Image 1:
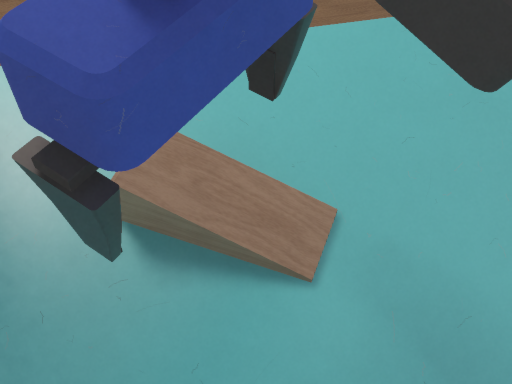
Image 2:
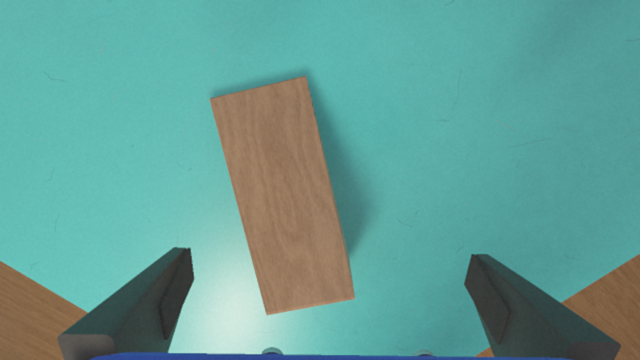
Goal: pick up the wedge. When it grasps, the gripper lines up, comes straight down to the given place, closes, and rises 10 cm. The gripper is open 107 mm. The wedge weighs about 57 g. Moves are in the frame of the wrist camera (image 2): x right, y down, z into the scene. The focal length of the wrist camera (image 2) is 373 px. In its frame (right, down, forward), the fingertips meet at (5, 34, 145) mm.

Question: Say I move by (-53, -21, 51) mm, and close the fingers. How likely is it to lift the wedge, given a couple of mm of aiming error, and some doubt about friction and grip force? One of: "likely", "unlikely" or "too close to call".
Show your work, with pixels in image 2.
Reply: Open fingertips: (125, 201) and (330, 206)
Their height above the table: 8 mm
Way in: a finger hits the wedge at (332, 234).
Answer: unlikely

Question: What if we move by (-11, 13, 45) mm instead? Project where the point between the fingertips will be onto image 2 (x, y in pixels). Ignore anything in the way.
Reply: (307, 272)

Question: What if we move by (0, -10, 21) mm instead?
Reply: (330, 232)

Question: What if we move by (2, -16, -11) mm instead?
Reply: (338, 229)
